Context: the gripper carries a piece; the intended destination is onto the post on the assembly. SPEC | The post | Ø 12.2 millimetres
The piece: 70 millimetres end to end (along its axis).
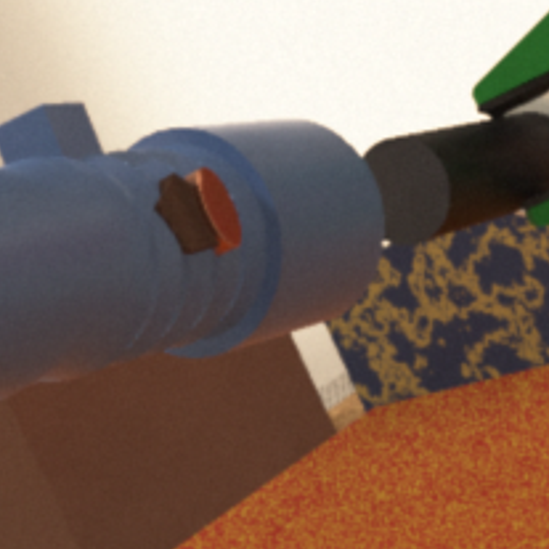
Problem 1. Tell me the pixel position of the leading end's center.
(296, 221)

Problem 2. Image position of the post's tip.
(400, 191)

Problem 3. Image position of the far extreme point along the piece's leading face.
(214, 242)

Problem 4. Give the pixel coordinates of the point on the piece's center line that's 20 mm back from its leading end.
(162, 247)

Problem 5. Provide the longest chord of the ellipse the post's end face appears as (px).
111 px

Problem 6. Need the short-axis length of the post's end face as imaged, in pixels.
96 px

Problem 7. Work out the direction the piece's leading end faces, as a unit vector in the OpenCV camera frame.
[0.45, -0.07, 0.89]

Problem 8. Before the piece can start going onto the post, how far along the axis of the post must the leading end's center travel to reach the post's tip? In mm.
26.7 mm

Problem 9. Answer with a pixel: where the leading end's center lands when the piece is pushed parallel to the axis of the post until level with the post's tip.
(428, 187)

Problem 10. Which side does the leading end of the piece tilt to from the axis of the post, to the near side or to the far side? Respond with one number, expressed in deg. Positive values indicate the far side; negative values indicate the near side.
0

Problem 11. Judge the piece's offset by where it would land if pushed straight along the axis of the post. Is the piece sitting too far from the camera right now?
No

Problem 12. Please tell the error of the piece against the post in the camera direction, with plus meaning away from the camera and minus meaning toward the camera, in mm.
-3.5 mm
